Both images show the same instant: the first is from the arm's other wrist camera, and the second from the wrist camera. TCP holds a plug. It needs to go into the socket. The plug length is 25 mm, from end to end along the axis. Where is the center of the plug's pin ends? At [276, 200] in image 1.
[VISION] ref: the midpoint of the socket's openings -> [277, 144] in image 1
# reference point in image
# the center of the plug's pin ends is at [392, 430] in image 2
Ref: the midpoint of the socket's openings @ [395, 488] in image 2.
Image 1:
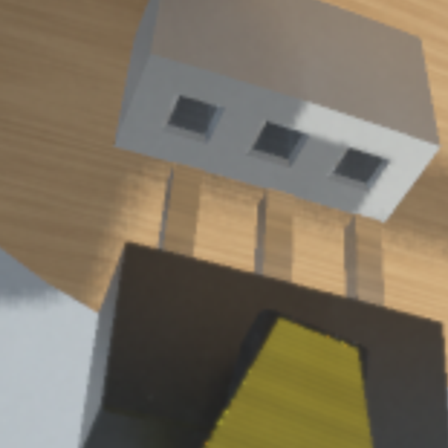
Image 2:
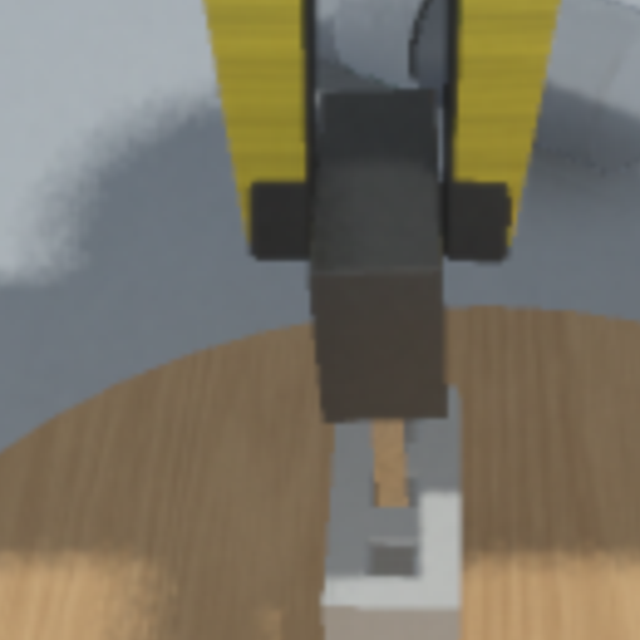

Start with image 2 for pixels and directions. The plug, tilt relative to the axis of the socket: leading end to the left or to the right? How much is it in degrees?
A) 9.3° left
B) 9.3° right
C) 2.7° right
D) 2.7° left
C
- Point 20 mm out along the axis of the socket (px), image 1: [278, 324]
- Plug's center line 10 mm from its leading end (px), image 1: [271, 296]
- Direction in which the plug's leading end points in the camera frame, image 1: [-0.01, -0.85, 0.53]
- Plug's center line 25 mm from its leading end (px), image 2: [376, 173]
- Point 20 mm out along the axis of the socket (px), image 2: [396, 304]
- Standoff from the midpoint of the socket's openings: 6.8 mm
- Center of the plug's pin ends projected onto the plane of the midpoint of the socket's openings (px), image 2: [392, 488]
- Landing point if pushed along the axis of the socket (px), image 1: [276, 146]
